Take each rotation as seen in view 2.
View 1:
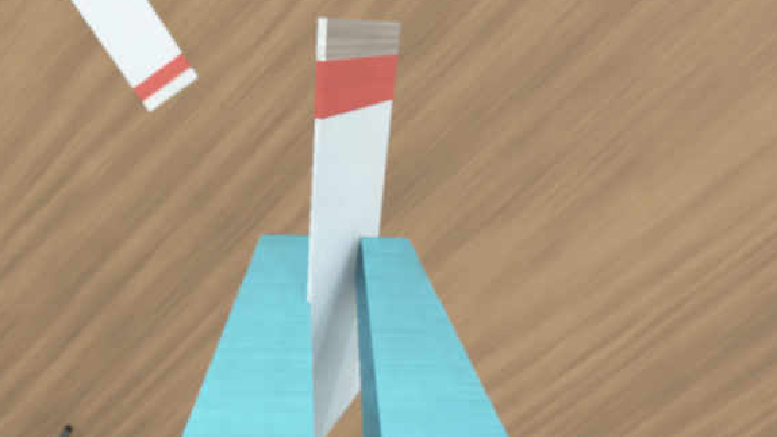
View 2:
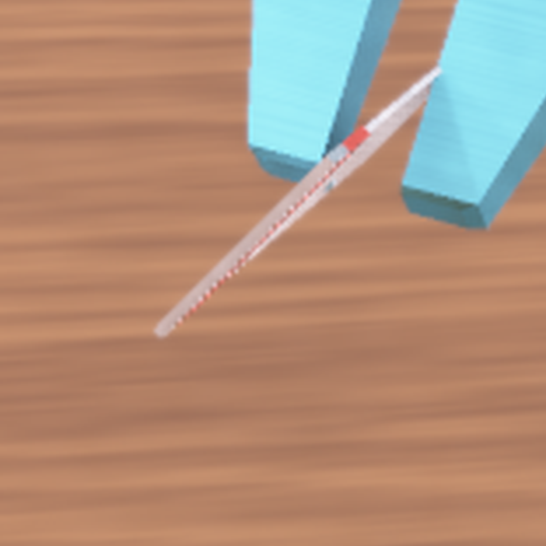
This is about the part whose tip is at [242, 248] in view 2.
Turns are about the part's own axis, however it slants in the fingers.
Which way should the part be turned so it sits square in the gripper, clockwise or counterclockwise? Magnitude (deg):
counterclockwise, 31°
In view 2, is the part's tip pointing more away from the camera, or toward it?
toward
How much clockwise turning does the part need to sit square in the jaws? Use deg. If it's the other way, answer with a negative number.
-31
